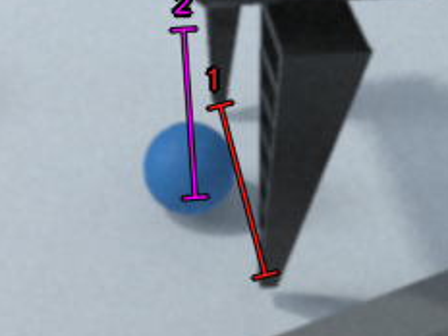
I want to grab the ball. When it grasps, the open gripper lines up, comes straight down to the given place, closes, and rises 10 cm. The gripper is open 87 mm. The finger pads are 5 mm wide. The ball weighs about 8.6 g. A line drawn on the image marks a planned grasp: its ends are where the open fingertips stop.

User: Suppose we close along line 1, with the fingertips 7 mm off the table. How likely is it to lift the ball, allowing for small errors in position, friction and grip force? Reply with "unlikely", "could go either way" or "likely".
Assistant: unlikely
